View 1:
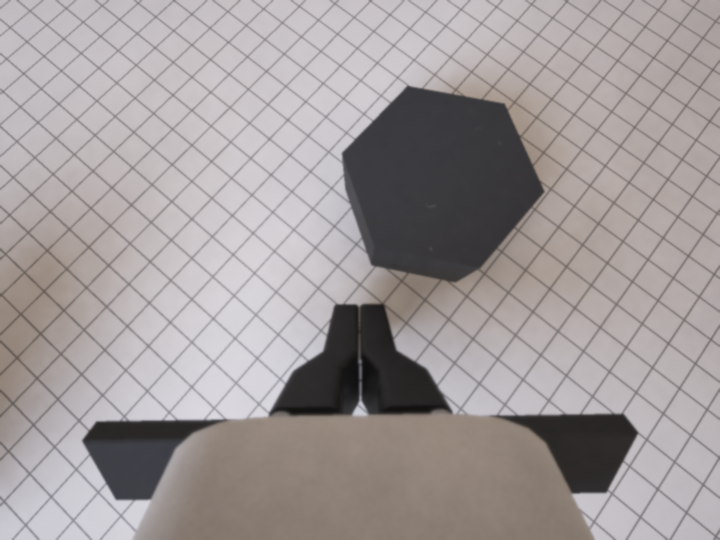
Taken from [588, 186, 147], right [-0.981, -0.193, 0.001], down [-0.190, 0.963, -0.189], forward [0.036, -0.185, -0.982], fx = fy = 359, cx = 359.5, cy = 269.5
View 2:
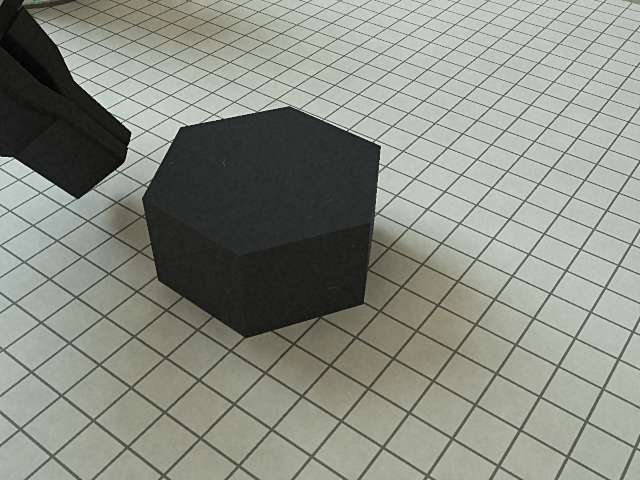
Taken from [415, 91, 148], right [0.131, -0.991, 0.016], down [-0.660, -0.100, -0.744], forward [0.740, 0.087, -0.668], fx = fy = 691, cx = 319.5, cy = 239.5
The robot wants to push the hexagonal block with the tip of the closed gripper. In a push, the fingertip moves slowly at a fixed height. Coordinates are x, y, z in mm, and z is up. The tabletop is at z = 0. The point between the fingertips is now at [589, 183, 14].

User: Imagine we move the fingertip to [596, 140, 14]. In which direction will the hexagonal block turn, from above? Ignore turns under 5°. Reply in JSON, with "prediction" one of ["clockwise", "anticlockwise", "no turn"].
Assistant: {"prediction": "clockwise"}

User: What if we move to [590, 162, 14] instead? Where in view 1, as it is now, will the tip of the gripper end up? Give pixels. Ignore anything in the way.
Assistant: [367, 275]

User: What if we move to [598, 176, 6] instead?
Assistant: [340, 307]

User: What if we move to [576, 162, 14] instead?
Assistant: [404, 282]
